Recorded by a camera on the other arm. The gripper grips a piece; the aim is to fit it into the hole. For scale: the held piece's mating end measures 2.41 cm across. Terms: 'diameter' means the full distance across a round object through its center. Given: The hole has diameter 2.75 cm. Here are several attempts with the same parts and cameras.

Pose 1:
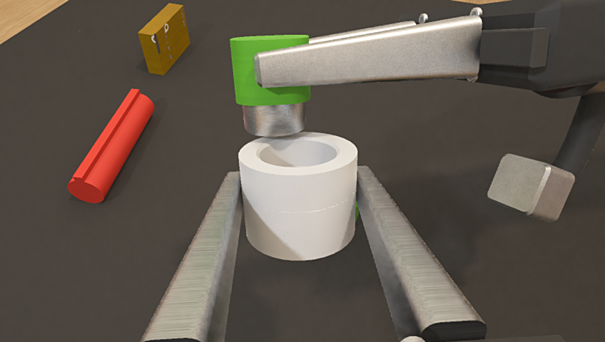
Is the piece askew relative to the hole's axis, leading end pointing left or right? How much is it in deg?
0°
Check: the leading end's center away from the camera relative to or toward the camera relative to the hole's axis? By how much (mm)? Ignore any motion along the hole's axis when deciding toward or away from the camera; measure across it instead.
Away, 19 mm
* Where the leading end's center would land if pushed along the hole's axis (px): (276, 134)

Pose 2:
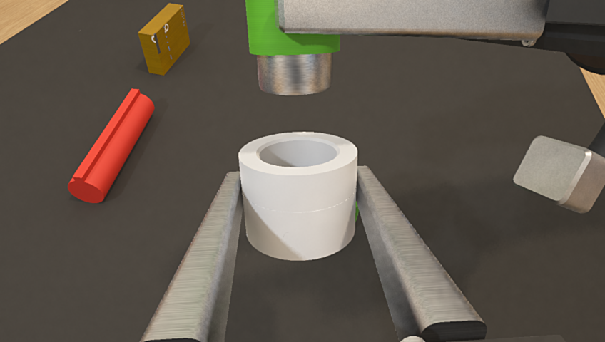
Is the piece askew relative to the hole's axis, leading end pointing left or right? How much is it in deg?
0°
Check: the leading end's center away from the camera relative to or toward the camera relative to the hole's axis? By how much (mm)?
0 mm
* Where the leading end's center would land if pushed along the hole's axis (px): (298, 150)

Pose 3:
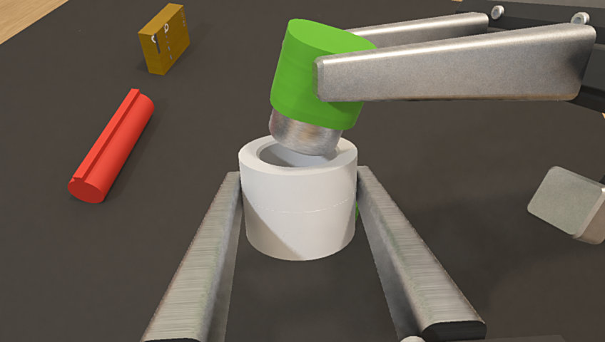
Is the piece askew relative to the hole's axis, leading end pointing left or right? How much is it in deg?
Left, 17°
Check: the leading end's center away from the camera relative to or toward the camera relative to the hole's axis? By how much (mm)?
Toward, 3 mm
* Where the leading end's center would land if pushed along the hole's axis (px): (303, 153)

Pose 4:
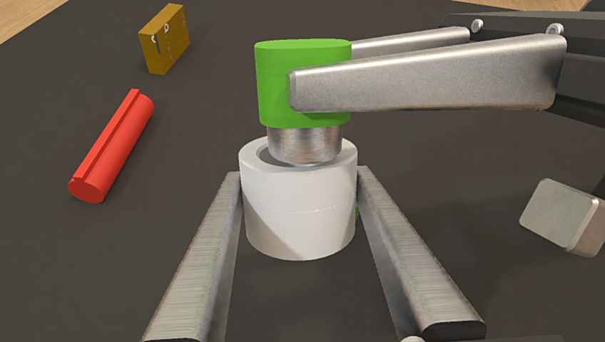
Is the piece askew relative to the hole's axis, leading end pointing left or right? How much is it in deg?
0°
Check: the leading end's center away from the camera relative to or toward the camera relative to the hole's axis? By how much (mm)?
Toward, 8 mm
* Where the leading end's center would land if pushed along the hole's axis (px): (305, 159)

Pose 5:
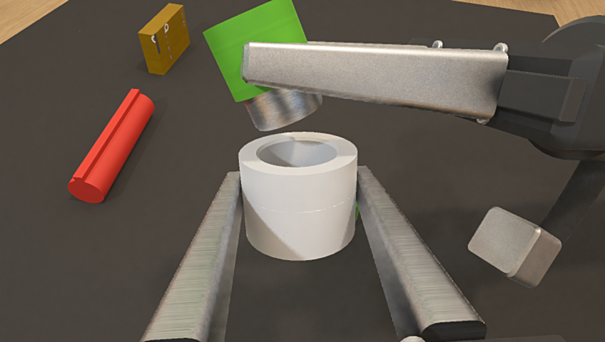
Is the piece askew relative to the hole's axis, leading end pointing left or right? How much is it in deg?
Right, 21°
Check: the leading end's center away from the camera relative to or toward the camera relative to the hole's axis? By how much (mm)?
Toward, 2 mm
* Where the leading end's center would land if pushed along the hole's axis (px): (291, 152)

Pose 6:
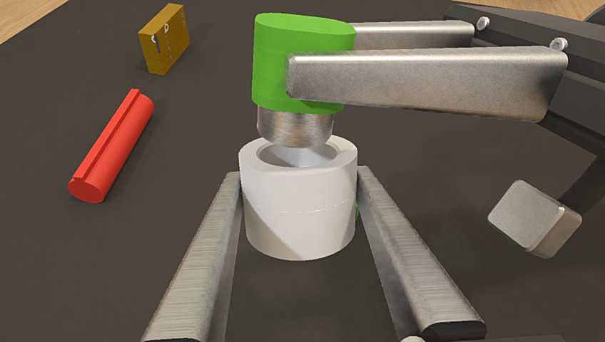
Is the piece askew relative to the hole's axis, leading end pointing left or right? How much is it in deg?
Left, 7°
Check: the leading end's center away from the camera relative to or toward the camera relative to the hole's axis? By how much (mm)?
Toward, 8 mm
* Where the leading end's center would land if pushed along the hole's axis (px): (295, 158)

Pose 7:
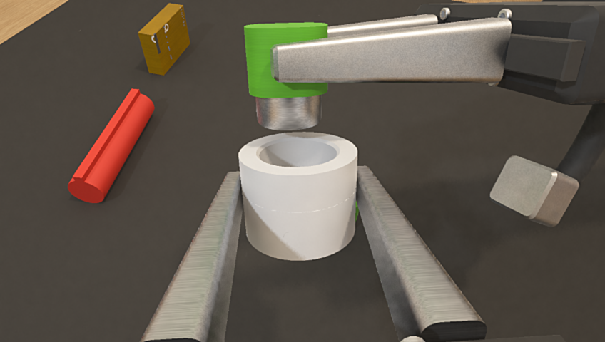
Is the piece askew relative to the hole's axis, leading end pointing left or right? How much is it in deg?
0°
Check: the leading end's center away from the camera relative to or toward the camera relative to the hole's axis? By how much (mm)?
Away, 13 mm
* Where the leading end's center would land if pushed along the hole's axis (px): (290, 138)

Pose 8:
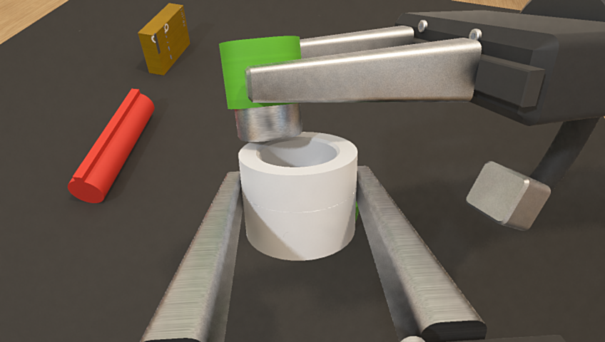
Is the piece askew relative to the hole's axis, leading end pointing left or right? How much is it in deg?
Right, 3°
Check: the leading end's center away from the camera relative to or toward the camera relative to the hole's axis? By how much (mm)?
Away, 11 mm
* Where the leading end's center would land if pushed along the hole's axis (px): (271, 141)
